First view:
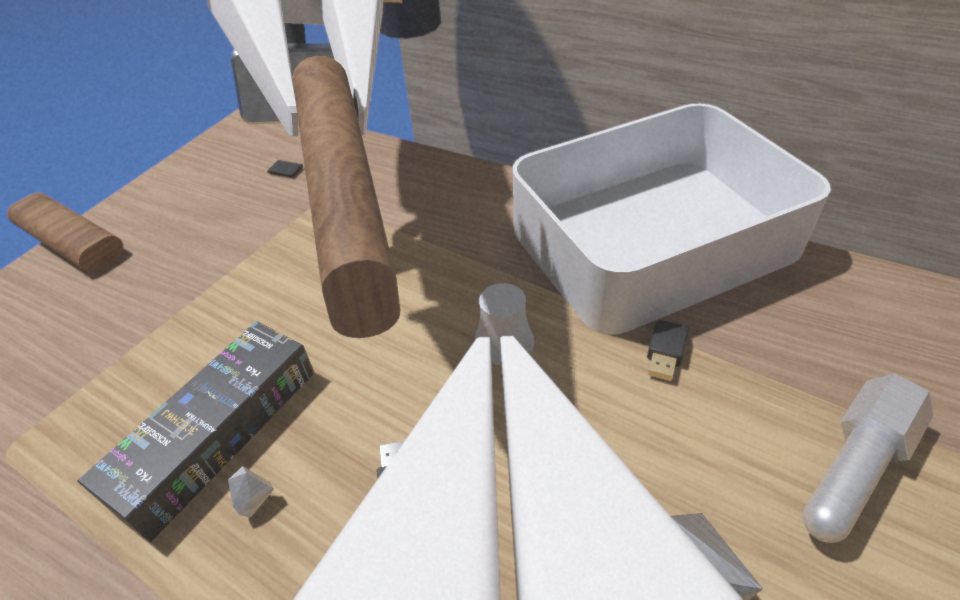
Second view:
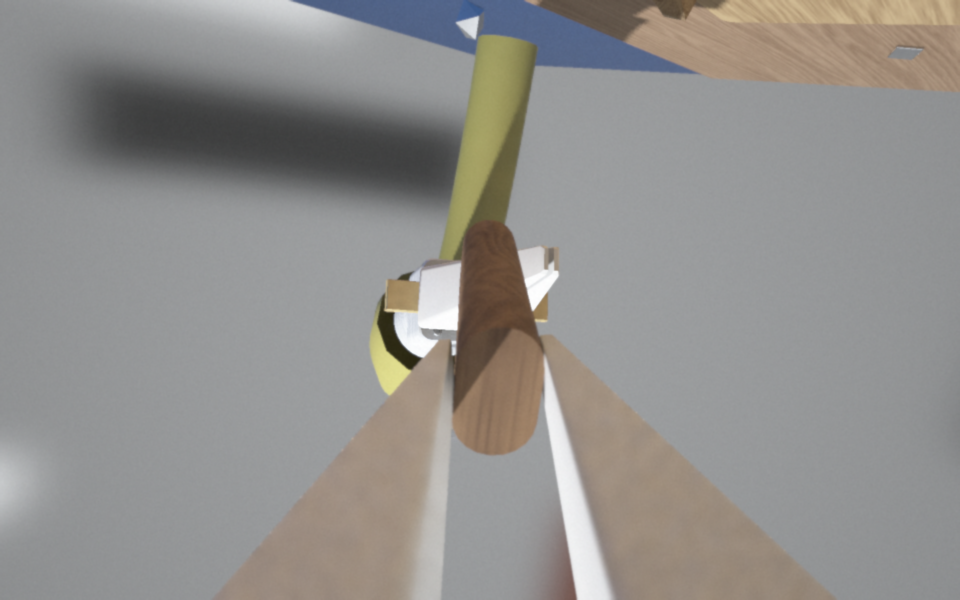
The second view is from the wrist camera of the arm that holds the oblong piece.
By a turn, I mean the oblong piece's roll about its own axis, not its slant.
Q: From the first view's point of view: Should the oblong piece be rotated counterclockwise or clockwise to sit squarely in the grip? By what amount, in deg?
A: Clockwise, 9°

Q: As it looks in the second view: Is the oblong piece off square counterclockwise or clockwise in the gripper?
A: Clockwise

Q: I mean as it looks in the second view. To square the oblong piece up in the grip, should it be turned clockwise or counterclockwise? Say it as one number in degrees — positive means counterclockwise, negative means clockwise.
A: 9
